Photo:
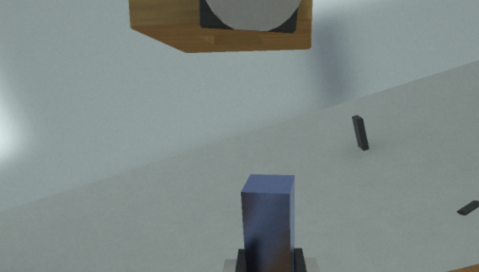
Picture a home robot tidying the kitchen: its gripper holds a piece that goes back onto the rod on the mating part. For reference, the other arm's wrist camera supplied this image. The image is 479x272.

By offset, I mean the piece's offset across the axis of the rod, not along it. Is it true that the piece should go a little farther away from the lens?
No
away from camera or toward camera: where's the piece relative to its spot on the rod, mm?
away from camera, 4 mm
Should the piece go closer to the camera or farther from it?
Closer
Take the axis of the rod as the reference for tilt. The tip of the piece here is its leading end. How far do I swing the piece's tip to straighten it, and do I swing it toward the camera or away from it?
11°, away from the camera
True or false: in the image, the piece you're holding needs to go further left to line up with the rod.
False
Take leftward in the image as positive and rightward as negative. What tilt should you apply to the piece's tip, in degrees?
-3°
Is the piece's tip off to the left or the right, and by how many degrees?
The left, 3°
